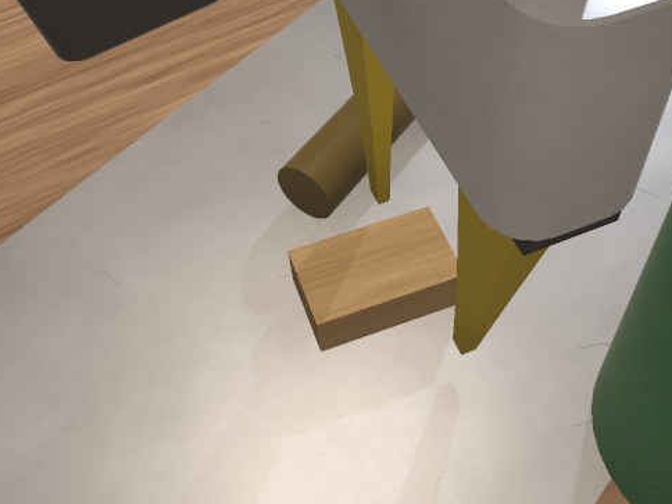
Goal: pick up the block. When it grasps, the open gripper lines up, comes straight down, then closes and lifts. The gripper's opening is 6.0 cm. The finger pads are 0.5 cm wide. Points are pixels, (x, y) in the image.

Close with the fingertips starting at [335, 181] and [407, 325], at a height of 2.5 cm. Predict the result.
The fingers miss it, and close on air.
